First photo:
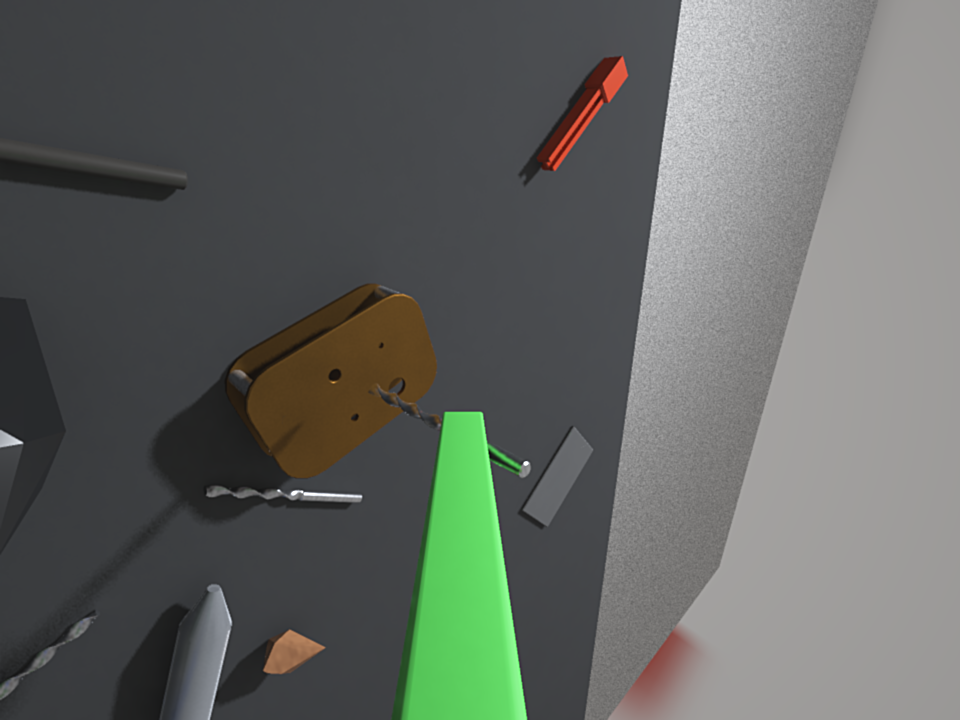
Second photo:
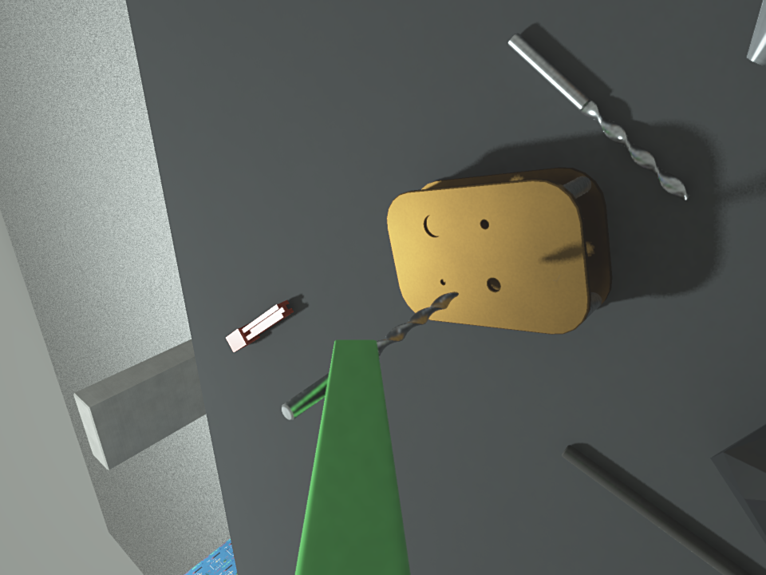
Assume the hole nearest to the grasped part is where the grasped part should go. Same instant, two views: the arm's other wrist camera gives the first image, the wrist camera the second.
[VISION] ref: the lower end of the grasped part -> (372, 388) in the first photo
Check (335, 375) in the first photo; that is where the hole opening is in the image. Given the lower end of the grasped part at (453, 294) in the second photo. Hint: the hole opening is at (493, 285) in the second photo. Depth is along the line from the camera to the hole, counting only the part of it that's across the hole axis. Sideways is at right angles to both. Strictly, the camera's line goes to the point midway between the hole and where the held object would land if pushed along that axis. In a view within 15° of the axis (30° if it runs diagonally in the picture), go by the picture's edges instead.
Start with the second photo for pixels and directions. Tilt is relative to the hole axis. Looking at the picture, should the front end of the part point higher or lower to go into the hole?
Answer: lower
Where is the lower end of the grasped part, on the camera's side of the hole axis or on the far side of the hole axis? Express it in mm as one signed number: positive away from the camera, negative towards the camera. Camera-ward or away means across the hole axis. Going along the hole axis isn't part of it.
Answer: 3.0
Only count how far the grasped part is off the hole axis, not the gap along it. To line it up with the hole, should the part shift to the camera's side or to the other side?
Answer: the camera's side
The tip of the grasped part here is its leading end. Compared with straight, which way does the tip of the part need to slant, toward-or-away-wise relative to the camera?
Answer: Away from the camera
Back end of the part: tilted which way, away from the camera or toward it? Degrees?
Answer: Away from the camera, 2.6°
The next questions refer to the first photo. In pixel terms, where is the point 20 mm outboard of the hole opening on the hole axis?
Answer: (367, 397)
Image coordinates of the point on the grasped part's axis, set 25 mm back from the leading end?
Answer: (420, 413)
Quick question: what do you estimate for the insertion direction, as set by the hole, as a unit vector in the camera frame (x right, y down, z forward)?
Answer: [-0.69, -0.31, 0.65]
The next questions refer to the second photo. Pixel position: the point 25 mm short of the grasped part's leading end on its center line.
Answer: (401, 331)
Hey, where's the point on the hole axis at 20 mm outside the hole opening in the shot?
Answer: (458, 308)
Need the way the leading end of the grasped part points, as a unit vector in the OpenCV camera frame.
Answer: [0.66, -0.39, 0.64]
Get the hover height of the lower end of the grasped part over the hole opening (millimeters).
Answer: 15.2
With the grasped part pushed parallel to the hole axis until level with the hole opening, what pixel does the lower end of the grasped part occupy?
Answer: (480, 278)
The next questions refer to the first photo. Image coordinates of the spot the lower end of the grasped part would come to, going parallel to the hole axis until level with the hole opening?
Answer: (348, 373)
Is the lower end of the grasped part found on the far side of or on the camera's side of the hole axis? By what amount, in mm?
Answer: 4.0 mm to the far side
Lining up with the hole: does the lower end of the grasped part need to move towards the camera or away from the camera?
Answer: Towards
